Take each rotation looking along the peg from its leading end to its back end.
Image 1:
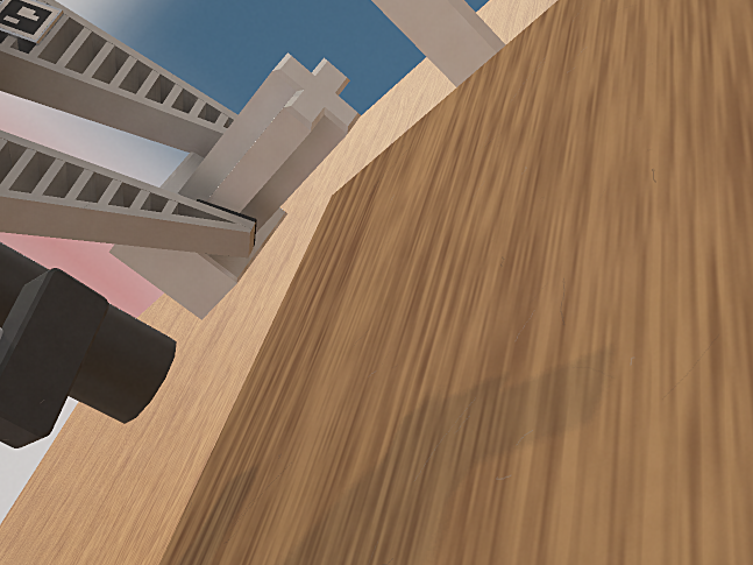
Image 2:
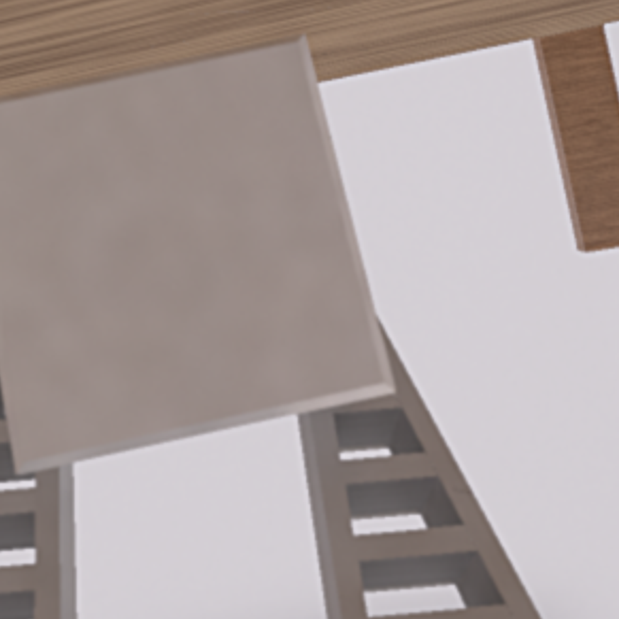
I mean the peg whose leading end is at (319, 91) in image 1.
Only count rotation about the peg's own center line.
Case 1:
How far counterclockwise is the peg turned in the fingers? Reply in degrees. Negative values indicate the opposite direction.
-7
